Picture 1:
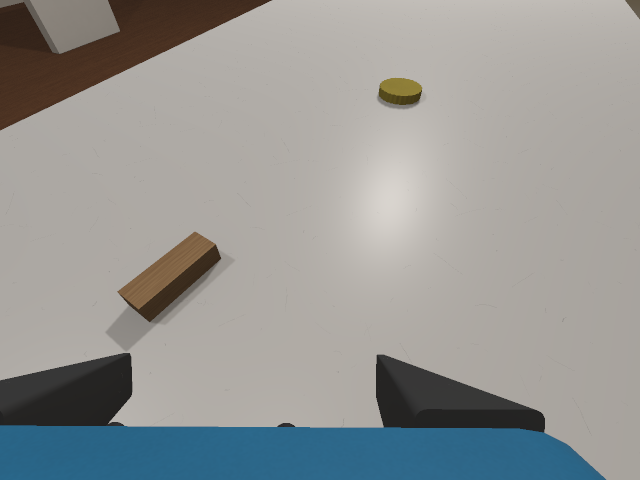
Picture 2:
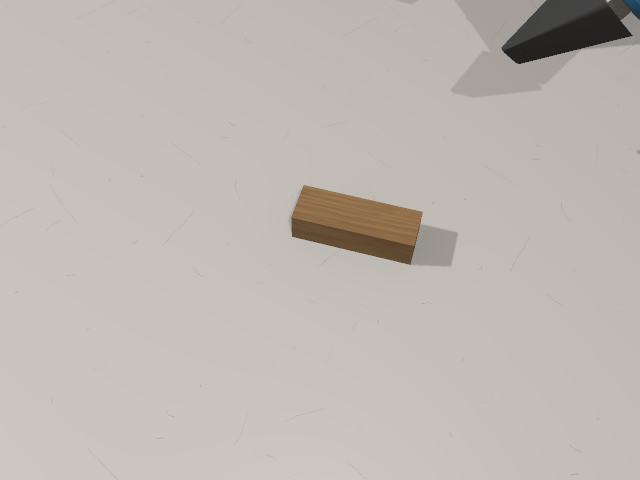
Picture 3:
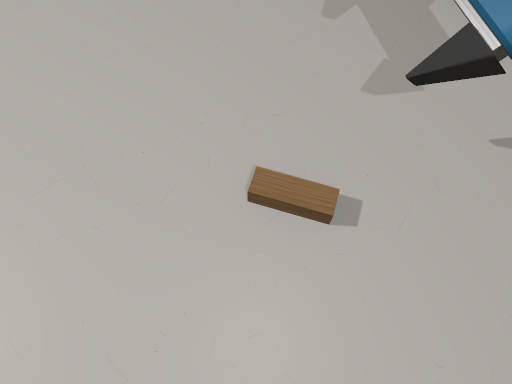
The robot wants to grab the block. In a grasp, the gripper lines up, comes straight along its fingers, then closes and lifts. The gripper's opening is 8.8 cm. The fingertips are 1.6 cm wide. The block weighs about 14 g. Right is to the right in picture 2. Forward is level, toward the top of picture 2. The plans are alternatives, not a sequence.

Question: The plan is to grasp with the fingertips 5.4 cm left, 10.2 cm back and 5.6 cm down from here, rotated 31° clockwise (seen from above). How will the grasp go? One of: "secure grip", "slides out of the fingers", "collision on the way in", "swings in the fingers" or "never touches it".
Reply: secure grip

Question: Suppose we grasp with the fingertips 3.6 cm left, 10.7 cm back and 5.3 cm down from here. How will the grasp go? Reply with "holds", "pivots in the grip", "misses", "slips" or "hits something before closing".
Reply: slips

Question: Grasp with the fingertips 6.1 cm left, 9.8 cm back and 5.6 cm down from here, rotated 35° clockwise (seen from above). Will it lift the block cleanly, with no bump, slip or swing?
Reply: Yes

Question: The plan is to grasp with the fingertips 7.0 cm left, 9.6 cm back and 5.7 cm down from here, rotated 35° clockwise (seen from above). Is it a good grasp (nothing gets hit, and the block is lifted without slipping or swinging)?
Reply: Yes

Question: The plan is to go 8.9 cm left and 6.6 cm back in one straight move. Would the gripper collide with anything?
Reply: No.

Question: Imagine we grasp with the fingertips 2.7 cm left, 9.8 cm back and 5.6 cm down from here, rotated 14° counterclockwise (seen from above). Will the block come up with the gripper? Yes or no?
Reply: No

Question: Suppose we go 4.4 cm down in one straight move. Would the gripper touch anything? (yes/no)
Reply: no

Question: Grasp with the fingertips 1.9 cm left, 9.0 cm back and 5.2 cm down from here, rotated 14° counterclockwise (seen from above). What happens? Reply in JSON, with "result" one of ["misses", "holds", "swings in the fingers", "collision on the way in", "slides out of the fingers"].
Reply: {"result": "misses"}

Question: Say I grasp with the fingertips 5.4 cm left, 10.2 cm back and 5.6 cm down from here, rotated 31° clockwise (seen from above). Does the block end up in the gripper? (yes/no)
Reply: yes

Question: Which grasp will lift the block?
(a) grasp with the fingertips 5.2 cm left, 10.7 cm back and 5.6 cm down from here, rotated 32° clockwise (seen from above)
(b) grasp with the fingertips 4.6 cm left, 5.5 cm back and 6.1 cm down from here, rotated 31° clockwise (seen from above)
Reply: (a)

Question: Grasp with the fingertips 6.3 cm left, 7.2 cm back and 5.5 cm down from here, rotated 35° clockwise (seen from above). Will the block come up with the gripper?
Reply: Yes.

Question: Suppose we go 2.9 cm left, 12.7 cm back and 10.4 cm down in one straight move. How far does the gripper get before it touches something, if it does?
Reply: About 10.3 cm

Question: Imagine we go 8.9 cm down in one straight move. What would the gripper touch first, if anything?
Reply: The table
